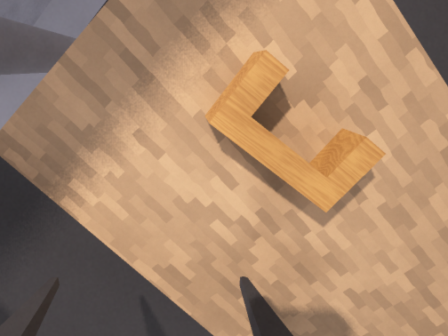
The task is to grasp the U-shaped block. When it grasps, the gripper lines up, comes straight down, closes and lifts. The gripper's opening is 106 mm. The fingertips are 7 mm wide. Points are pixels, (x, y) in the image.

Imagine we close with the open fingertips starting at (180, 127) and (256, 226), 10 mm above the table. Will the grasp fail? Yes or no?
Yes
